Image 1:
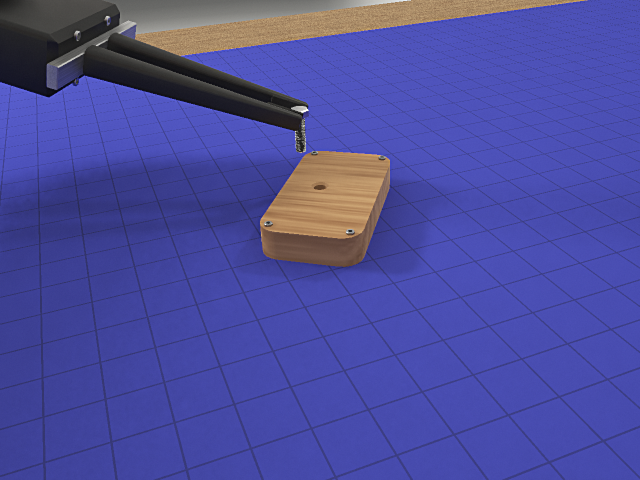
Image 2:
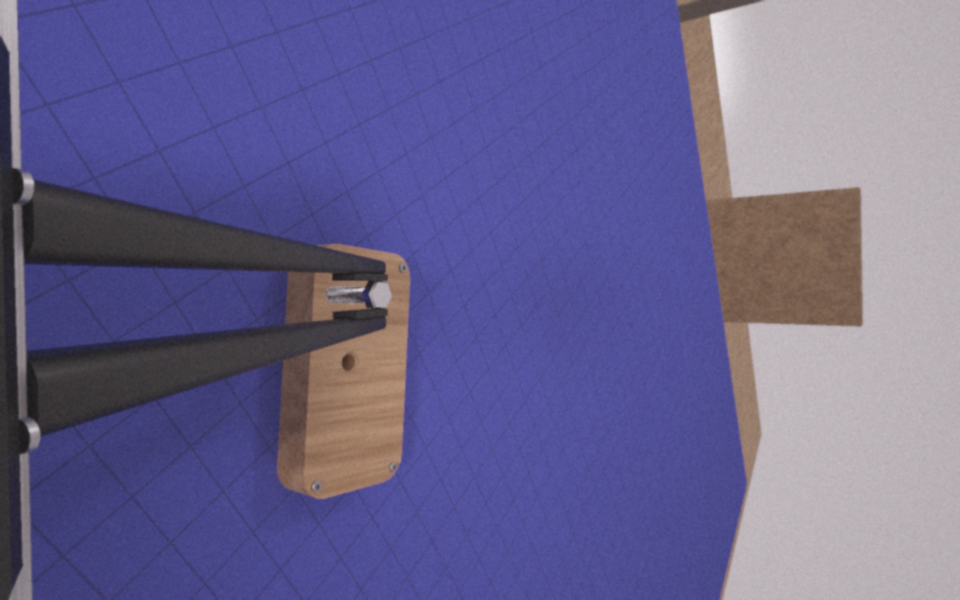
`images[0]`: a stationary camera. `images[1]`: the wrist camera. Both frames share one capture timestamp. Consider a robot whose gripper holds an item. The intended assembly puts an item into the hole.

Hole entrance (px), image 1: [320, 185]
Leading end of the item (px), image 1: [301, 150]
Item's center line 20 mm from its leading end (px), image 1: [299, 117]
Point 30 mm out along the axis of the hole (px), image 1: [317, 132]
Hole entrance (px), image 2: [350, 362]
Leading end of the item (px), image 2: [332, 294]
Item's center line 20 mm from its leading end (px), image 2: [371, 295]
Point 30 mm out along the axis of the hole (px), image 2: [407, 368]
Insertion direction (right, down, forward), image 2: [-0.81, -0.01, 0.58]
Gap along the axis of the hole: 8 mm
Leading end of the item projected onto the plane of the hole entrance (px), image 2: [317, 294]
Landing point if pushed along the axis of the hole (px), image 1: [301, 163]

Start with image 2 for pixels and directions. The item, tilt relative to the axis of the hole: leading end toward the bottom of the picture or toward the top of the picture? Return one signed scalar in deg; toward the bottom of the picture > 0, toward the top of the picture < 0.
0

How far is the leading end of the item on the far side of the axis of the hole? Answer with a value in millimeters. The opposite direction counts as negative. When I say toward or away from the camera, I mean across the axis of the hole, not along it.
-18

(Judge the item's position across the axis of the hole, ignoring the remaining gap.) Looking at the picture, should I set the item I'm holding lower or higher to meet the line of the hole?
lower

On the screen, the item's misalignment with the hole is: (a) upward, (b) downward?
(a) upward
